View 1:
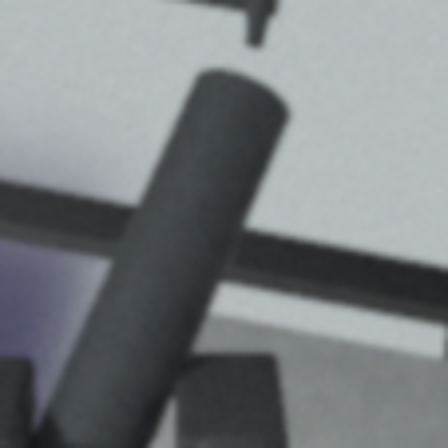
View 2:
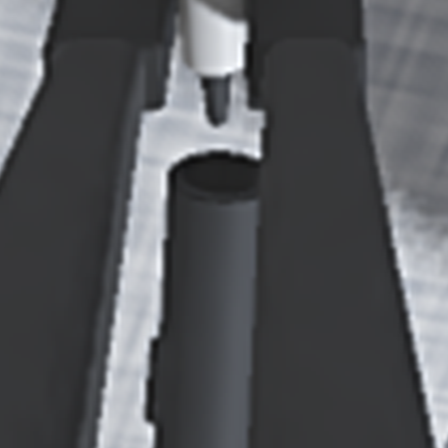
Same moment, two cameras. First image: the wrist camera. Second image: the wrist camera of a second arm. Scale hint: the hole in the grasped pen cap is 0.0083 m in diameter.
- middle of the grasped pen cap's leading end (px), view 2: [222, 173]
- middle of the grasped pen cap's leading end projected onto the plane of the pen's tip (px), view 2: [220, 121]
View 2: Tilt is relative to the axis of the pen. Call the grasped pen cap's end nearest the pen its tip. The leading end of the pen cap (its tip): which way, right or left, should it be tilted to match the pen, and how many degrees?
Left, 5°
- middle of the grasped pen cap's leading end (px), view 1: [244, 95]
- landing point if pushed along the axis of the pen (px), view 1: [251, 42]
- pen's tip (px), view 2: [217, 120]
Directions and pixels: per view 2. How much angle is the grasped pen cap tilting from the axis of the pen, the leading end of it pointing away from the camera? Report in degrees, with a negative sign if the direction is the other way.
14
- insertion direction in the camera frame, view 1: [0.14, -0.88, 0.46]
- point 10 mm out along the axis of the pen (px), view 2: [219, 198]
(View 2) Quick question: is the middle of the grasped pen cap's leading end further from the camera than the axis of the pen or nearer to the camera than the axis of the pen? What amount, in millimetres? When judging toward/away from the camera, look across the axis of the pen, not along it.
nearer, 0.3 mm
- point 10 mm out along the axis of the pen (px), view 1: [242, 126]
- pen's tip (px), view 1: [254, 44]
